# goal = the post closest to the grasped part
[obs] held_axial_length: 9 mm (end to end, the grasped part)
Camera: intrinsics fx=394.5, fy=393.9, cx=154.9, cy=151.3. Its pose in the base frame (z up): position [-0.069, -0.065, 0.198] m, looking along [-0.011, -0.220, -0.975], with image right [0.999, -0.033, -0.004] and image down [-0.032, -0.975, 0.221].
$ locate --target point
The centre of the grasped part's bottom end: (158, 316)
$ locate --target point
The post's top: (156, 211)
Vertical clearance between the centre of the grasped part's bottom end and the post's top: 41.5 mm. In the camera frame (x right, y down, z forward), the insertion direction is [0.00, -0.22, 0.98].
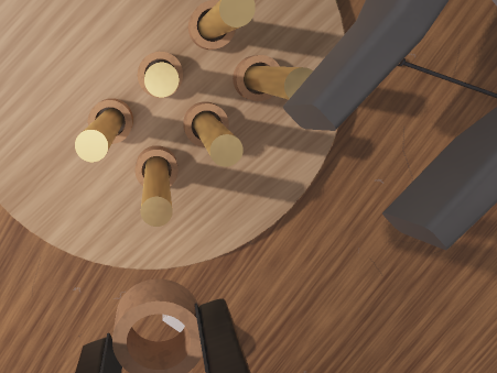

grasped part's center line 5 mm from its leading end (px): (158, 329)
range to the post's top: 13.4 cm
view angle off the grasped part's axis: 35 degrees
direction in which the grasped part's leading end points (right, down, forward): [0.00, -0.22, 0.98]
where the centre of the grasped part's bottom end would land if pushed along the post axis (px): (157, 240)
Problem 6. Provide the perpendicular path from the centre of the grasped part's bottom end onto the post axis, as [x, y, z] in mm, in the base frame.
[-0.1, 10.3, 0.0]
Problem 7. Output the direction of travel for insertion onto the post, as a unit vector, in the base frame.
[0.00, 0.00, -1.00]
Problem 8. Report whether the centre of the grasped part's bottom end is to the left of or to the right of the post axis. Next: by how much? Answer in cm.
0.04 cm right
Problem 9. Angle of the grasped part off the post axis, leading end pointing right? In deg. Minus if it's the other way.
0
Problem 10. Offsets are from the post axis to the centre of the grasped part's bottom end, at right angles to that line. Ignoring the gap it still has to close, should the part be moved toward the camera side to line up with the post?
Yes
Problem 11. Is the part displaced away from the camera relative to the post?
Yes
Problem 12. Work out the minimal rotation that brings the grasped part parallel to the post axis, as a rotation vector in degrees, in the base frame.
[0, 0, 0]
